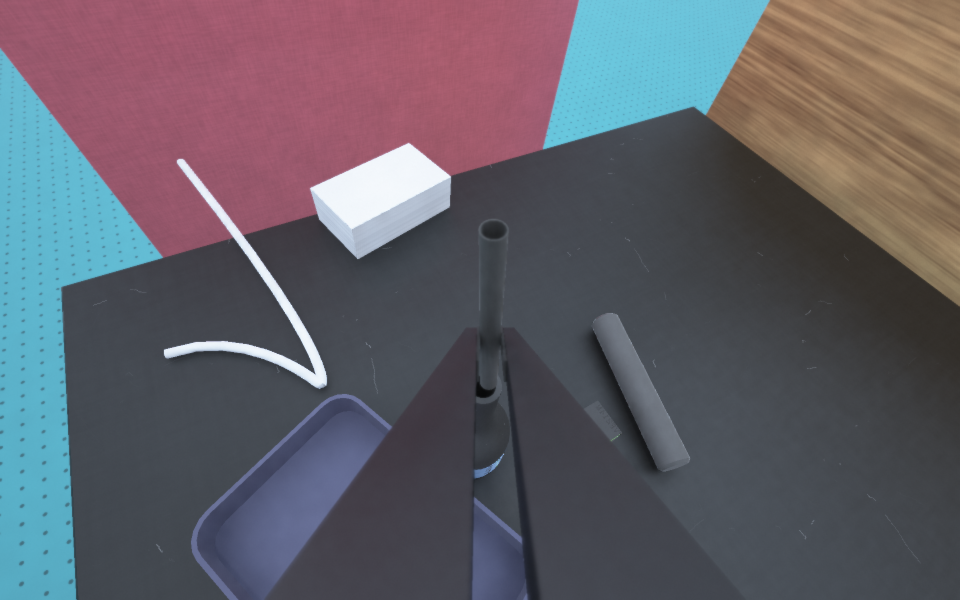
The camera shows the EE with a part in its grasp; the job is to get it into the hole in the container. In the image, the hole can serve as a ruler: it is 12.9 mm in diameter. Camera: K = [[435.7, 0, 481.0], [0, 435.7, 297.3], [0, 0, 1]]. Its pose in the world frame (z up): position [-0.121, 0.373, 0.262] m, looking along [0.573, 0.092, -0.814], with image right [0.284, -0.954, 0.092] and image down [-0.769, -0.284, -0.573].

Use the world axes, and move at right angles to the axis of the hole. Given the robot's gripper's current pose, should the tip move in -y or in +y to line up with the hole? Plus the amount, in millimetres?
+y, 2 mm
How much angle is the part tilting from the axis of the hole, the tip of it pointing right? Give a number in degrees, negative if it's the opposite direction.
5
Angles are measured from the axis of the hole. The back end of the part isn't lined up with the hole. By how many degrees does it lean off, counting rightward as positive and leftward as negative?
-5°
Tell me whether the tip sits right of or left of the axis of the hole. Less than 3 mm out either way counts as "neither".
neither
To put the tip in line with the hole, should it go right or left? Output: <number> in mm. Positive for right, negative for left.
-2
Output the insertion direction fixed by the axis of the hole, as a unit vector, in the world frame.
[0.00, 0.00, -1.00]
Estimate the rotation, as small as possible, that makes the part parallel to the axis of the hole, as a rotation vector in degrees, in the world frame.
[5, 2, 0]
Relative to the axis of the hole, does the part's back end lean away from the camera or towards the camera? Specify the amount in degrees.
towards, 1°
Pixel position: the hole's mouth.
(482, 385)
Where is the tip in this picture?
(488, 381)
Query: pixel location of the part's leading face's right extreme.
(497, 383)
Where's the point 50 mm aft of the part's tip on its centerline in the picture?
(490, 324)
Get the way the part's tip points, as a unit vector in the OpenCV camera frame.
[0.00, 0.57, 0.82]
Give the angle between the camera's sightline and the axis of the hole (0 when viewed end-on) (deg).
24°
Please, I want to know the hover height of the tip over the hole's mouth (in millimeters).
10 mm
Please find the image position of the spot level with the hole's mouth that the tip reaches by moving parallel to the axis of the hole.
(486, 390)
